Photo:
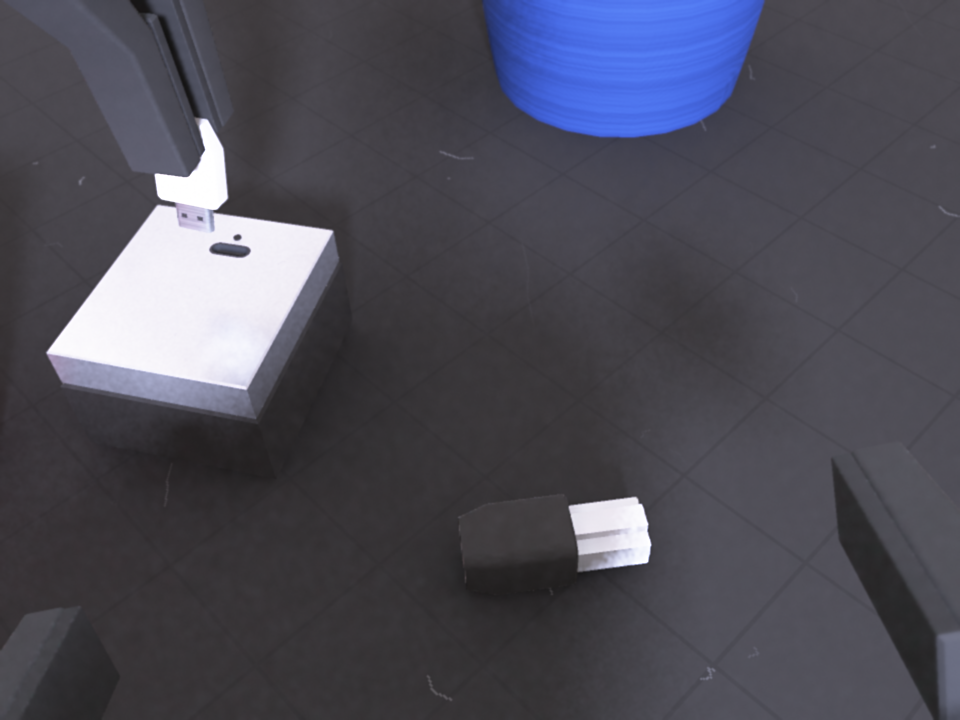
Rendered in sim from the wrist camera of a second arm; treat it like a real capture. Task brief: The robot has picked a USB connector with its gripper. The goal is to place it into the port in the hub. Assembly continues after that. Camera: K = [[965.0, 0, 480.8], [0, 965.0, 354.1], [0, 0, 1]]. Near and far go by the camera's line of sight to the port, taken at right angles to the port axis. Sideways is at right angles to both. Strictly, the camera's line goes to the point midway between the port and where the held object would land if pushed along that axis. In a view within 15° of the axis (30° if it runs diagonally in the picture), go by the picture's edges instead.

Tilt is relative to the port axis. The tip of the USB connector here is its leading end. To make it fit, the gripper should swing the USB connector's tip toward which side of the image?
Right

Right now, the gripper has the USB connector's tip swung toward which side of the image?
Left

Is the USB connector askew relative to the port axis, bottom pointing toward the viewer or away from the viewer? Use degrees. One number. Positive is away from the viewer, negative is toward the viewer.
-8

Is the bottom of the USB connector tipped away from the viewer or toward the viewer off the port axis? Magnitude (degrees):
8° toward

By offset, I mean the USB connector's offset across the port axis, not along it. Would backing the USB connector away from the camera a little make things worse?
No
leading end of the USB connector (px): [196, 228]
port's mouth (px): [229, 250]
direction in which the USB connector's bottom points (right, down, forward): [-0.07, 0.80, 0.60]
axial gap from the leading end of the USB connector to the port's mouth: 15 mm
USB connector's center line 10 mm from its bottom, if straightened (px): [184, 190]
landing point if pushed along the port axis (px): [213, 278]
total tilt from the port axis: 12°
